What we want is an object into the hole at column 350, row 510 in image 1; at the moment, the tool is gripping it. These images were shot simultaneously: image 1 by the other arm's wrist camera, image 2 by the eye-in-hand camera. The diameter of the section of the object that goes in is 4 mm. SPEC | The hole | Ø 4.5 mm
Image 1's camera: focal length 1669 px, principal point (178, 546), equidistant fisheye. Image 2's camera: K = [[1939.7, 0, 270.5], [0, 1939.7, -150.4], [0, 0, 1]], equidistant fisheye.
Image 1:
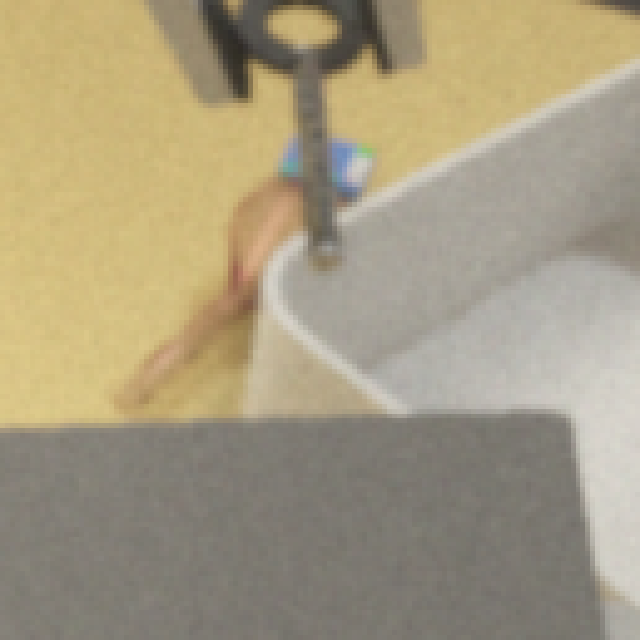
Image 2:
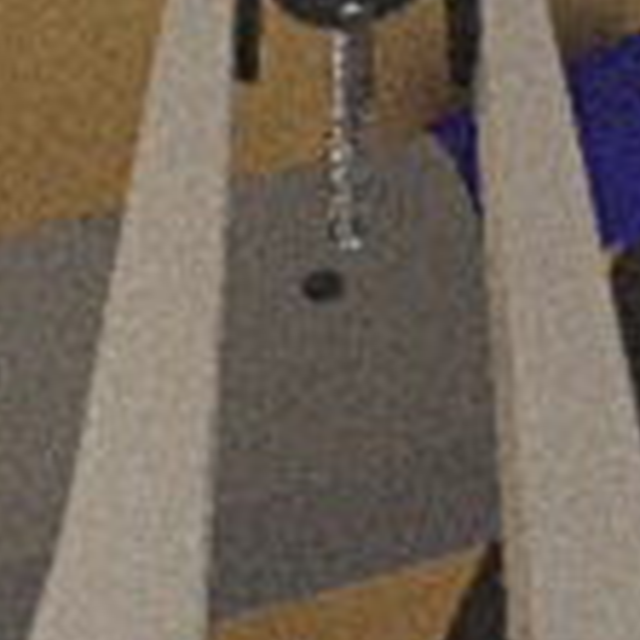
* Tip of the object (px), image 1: (325, 263)
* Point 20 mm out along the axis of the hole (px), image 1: (331, 339)
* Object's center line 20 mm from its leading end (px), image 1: (311, 119)
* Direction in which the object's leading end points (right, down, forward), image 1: [0.02, 0.89, -0.46]
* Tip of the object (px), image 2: (344, 231)
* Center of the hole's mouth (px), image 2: (323, 283)
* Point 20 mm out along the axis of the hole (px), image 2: (325, 169)
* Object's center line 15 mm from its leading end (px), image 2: (349, 118)
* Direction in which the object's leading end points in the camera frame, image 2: [0.00, 0.79, 0.62]
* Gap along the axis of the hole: 23.5 mm
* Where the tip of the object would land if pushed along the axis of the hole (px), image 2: (339, 363)
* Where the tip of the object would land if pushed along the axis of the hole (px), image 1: (349, 469)

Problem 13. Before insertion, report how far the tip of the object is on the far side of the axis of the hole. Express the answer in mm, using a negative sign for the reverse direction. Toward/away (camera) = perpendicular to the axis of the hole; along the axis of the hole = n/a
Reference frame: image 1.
-10.0

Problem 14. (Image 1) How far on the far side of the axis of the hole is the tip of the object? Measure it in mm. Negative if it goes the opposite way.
-10.0

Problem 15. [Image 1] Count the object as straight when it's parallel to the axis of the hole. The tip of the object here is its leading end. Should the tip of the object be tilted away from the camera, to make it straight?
Yes

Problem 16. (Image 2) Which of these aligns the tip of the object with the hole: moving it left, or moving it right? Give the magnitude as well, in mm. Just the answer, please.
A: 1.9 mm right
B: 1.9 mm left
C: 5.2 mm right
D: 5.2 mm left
B

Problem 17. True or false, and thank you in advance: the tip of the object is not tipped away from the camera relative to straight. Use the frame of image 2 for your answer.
True

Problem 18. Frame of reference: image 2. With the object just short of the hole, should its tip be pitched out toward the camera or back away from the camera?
Back away from the camera

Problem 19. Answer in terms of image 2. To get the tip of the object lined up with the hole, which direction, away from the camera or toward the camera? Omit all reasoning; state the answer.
Away

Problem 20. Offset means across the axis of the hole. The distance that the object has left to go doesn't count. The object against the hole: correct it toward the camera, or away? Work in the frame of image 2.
away
